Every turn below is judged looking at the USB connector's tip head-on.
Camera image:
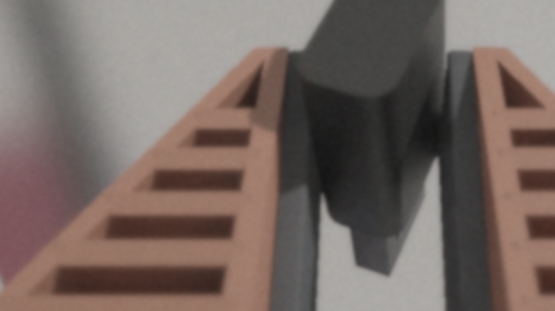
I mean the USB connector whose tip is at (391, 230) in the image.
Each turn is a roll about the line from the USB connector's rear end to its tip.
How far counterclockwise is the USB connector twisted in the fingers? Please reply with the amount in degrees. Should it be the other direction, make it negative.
22.1

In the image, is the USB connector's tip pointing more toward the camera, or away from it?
Away
